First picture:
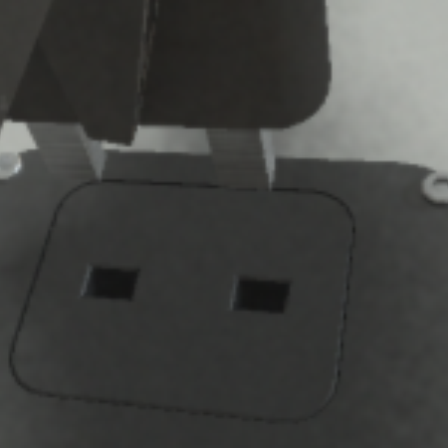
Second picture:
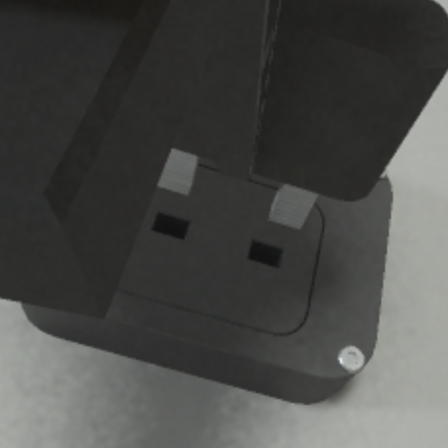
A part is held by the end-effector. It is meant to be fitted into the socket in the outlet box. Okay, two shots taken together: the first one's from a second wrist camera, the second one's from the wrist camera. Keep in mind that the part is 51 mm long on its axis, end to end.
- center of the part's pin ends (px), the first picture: (162,173)
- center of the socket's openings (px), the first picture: (183,287)
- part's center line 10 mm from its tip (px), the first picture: (145,123)
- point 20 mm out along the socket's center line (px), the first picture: (156,205)
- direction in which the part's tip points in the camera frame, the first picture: [0.18, 0.57, 0.80]
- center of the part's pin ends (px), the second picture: (230,201)
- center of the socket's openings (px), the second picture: (219,239)
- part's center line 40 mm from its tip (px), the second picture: (283,41)
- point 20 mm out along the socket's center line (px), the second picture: (235,190)
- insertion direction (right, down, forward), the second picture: [-0.24, 0.53, 0.82]
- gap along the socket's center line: 2.17 cm
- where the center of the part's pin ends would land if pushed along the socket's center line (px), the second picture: (213,253)
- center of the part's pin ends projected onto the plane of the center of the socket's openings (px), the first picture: (190,264)

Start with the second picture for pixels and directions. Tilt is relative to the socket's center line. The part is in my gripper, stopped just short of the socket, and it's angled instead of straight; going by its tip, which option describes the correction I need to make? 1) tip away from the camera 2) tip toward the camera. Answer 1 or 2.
1

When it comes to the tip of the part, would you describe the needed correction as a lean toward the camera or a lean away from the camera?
Away

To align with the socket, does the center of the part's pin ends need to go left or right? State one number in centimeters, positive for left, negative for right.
-0.02

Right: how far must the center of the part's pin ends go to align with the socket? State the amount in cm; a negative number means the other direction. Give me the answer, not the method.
0.02

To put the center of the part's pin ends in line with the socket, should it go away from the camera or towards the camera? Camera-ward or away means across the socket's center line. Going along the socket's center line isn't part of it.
away

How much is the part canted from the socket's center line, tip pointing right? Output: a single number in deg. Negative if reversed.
0
